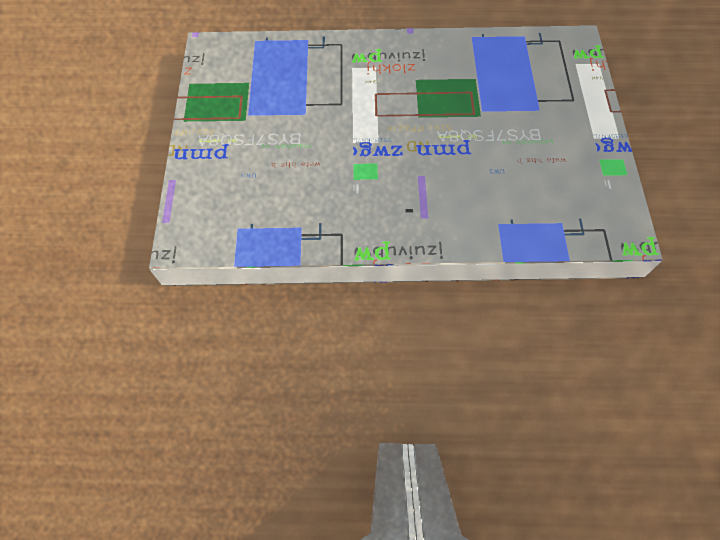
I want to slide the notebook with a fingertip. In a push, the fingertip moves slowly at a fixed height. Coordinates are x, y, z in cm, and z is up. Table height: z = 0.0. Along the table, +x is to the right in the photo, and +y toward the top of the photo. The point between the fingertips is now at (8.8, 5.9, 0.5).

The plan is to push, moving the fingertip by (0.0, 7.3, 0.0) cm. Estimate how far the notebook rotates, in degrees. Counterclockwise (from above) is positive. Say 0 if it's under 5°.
0

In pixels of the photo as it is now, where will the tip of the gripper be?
(398, 210)

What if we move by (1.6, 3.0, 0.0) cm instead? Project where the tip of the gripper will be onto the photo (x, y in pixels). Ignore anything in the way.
(460, 344)

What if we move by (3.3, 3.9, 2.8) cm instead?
(549, 267)

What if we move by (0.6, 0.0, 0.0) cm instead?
(430, 461)

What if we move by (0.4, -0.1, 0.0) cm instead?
(423, 464)
